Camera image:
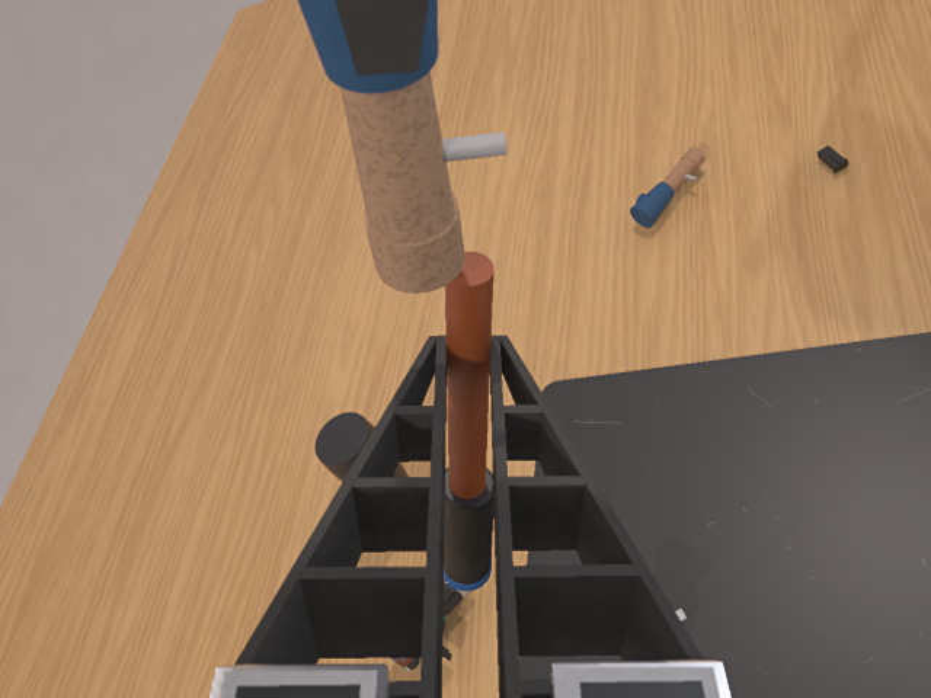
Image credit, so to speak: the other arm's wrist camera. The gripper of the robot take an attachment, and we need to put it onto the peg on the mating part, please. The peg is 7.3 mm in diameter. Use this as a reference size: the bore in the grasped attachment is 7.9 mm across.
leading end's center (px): (420, 260)
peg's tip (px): (469, 268)
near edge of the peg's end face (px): (470, 285)
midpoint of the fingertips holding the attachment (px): (379, 15)
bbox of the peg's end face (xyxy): [444, 251, 494, 285]
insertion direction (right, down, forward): [-0.02, 0.66, 0.75]
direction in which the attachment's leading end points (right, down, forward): [0.08, 0.59, 0.80]
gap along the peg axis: 3.0 mm
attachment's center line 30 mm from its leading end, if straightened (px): (410, 71)
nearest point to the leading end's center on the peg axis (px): (469, 253)
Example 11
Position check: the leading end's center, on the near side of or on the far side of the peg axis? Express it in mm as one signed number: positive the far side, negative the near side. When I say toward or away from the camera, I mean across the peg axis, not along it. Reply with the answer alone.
-1.3
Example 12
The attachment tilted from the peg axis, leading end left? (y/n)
no
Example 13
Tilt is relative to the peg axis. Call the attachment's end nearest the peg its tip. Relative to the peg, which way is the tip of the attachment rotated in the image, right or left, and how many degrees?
Right, 5 degrees
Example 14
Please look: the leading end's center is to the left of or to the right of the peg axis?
left
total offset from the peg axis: 7.2 mm
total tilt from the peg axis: 7°
